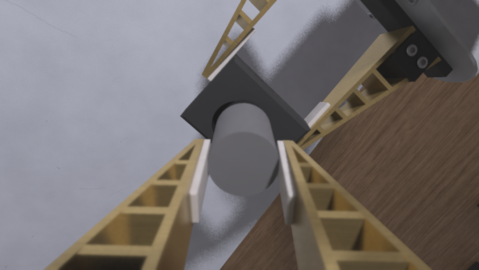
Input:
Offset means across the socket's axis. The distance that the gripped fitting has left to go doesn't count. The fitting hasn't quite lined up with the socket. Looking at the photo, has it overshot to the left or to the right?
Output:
It has overshot to the right.
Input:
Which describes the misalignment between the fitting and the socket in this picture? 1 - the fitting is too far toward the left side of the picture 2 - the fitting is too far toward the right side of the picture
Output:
2
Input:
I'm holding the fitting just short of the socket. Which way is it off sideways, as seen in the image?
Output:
Right.
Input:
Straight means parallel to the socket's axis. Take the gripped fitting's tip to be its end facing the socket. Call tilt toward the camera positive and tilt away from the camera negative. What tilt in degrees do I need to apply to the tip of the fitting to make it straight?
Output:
-3°
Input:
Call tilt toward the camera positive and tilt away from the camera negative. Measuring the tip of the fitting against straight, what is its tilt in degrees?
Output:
+3°
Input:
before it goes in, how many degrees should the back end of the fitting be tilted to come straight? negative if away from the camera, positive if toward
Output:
+3°
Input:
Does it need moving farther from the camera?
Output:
Yes.
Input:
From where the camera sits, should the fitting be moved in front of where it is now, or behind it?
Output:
behind
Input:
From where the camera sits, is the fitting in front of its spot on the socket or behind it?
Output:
in front
